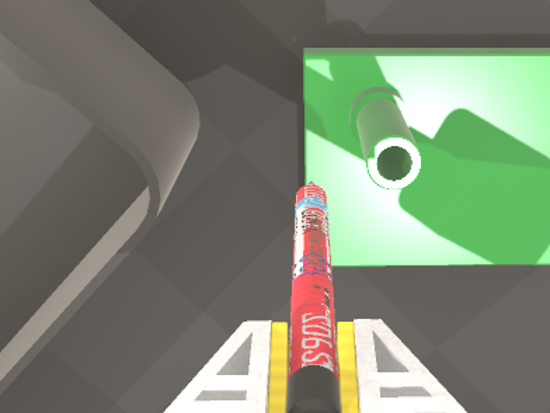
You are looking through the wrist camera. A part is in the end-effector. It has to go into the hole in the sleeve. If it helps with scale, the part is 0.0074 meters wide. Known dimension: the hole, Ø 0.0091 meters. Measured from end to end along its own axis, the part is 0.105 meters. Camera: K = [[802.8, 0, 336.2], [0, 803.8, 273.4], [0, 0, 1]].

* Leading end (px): [311, 182]
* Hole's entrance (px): [394, 163]
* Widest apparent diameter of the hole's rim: 36 px
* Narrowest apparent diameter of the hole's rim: 34 px
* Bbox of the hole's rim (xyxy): [376, 146, 412, 180]
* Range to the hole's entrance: 20.4 cm
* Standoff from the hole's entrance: 1 mm
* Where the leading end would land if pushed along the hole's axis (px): [311, 181]
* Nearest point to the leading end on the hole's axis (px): [394, 165]
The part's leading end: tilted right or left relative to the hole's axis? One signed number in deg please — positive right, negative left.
0.0
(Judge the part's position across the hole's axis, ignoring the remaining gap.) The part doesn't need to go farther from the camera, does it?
No, it doesn't.
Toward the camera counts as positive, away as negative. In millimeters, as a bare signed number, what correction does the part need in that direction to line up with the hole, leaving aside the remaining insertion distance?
1
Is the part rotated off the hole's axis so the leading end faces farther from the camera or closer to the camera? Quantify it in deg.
0.0°
